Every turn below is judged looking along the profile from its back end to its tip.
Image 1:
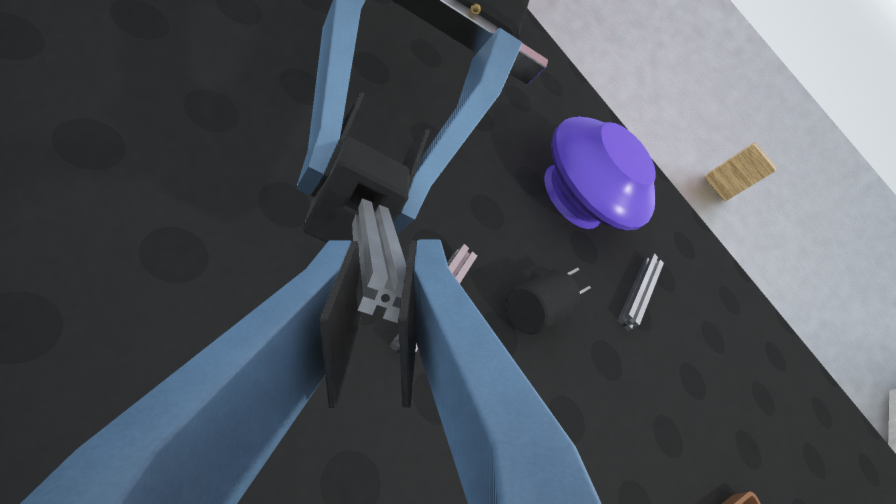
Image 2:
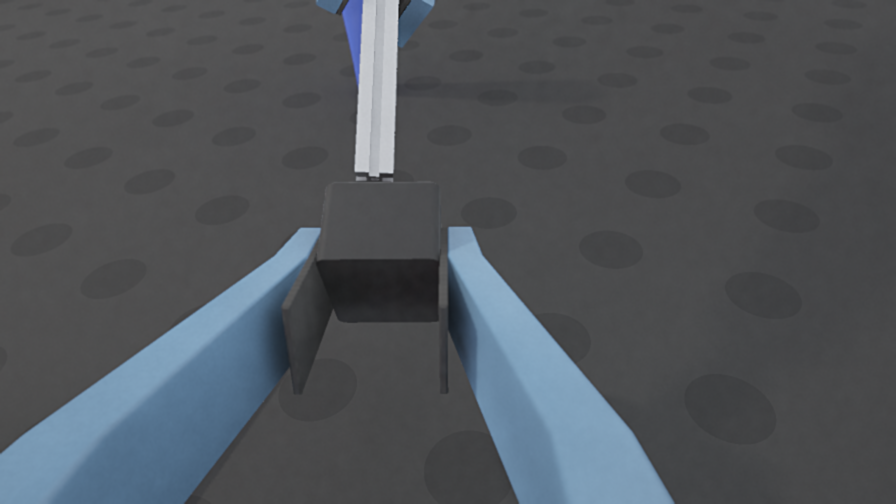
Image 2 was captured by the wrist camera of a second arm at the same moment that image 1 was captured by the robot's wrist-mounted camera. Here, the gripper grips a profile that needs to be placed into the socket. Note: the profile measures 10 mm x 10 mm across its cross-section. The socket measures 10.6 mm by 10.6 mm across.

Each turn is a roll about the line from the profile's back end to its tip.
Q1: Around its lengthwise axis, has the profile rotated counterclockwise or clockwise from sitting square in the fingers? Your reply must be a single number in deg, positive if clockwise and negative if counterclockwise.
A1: +24

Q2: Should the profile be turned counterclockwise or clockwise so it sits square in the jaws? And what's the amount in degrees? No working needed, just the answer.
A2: Counterclockwise, 24 deg
